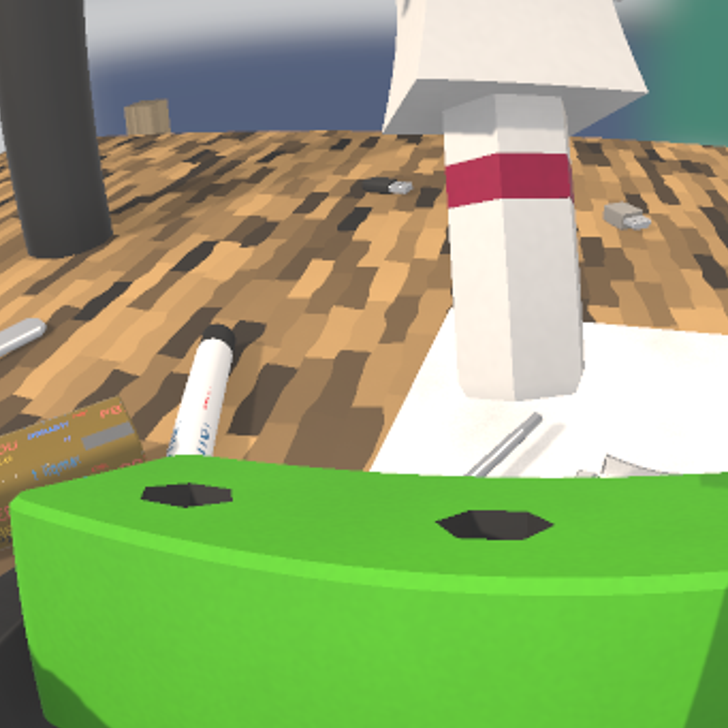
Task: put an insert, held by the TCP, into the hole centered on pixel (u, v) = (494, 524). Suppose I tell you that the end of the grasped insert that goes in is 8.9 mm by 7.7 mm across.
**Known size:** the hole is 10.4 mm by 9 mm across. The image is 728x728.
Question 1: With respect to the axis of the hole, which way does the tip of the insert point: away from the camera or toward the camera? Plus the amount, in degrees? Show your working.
Tip at [524, 390]
20 mm back along its center line: [504, 91]
If it were straight, that would be at [521, 98]
The difference has a component of 9.1 px toward the camera
At about 5.52 px/mm, that's 9.1 / 5.52 = 1.6 mm
Its rear end leans asin(1.6 / 20) = 5° that way, so its tip points away from the camera
So: Away, 5°
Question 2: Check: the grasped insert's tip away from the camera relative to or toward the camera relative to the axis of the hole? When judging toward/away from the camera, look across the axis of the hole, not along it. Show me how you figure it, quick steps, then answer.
Tip at [524, 390], hole at [494, 524]
Gap along the axis ≈ 12.5 mm
Pushed straight in, it lands at [522, 570]
Its miss has a component of 46.2 px toward the camera
Scale that way ≈ 4.0 px/mm
Offset = 46.2 / 4.0 = 11.6 mm
So: Toward
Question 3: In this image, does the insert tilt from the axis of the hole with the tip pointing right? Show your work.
Tip at [524, 390]
20 mm back along its center line: [504, 91]
If it were straight, that would be at [521, 98]
The difference has a component of 16.3 px left
At about 14.5 px/mm, that's 16.3 / 14.5 = 1.1 mm
Its rear end leans asin(1.1 / 20) = 3° that way, so its tip points right
So: Yes
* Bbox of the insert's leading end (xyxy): [468, 382, 578, 401]
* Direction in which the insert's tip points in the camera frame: [0.06, 1.00, -0.06]
